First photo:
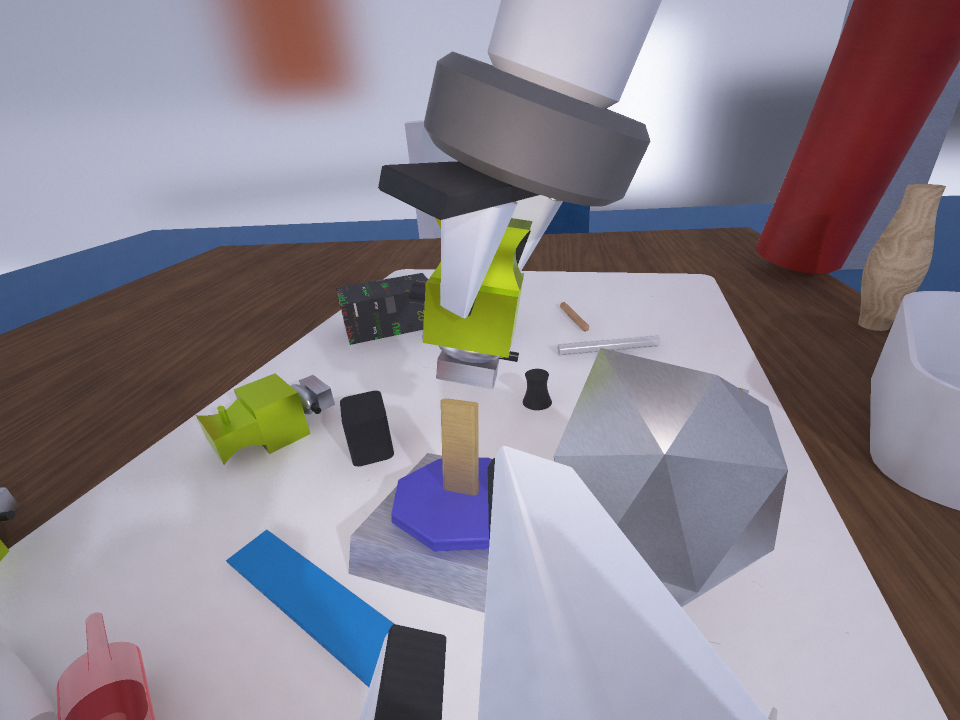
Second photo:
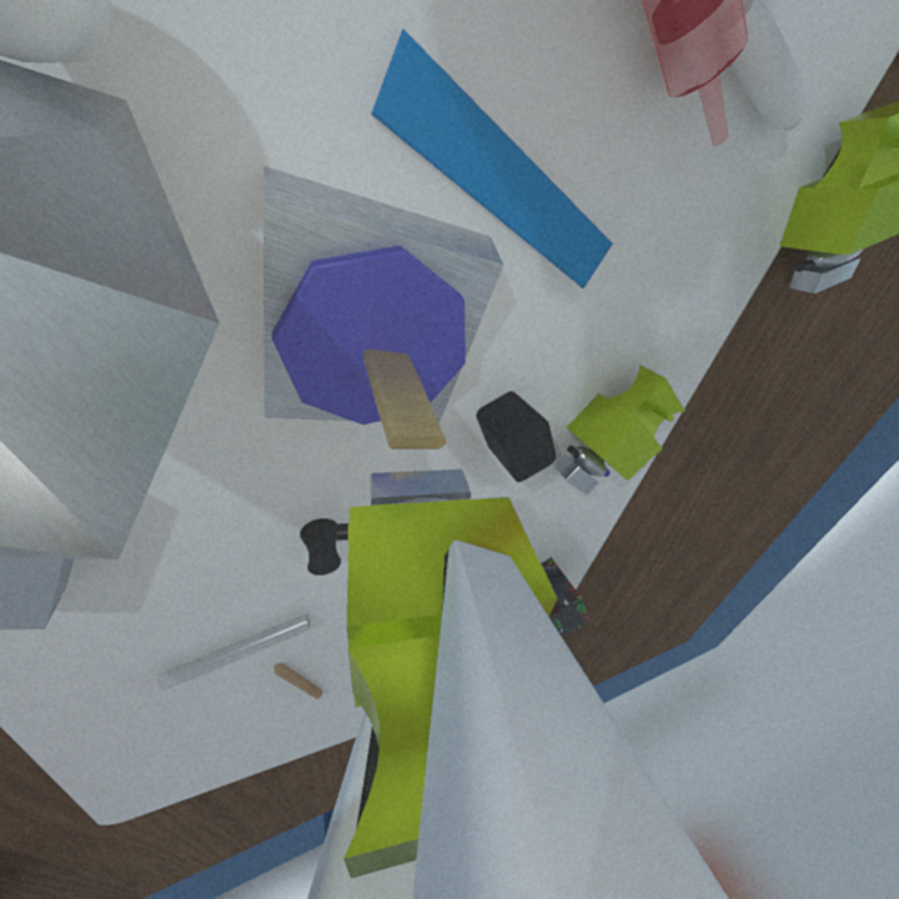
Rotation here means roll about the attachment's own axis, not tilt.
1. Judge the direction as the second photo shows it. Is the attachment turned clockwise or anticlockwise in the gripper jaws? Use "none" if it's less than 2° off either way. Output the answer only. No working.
Anticlockwise
